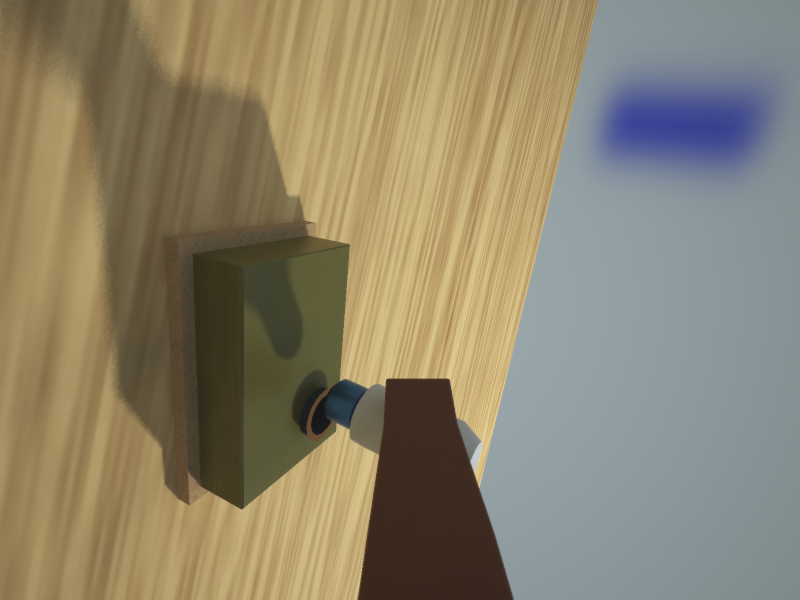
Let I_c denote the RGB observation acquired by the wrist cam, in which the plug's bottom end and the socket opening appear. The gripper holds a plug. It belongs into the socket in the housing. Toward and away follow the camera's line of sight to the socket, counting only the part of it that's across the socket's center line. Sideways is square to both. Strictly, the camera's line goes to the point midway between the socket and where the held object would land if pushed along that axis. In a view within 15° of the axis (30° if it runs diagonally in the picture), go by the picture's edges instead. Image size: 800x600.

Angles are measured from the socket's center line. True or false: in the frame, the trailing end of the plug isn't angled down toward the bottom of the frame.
False
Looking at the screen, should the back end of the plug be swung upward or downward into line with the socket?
upward
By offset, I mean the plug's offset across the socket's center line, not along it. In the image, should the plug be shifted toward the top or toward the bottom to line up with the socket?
Toward the bottom
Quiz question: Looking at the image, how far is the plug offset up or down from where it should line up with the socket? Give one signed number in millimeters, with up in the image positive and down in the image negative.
+6.8 mm
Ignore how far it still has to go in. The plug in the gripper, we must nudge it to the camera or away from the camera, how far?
Away from the camera, 11.5 mm.
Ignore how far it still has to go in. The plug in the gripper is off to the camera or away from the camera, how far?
To the camera, 11.5 mm.
